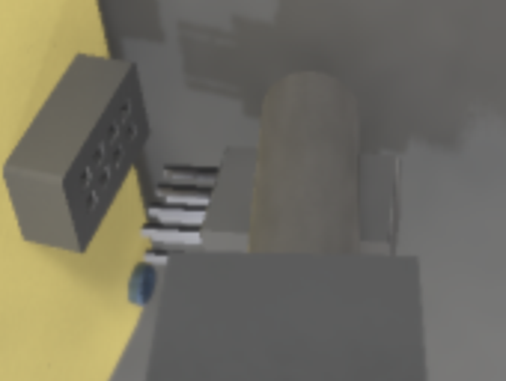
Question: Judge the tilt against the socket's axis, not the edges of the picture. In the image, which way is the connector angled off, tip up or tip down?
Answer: Tip down
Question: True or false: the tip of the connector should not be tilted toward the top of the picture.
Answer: False
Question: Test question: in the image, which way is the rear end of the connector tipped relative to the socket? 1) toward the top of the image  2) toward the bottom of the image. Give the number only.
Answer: 1
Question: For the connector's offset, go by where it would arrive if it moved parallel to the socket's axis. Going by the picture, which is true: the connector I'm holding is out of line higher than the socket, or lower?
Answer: lower
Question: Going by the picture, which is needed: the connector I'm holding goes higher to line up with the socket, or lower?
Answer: higher
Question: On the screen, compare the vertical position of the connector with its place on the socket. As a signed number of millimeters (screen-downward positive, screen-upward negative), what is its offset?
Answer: +5.0 mm
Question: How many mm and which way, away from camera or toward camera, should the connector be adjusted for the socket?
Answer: 8.7 mm toward the camera.
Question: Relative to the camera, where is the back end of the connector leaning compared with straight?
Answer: Away from the camera
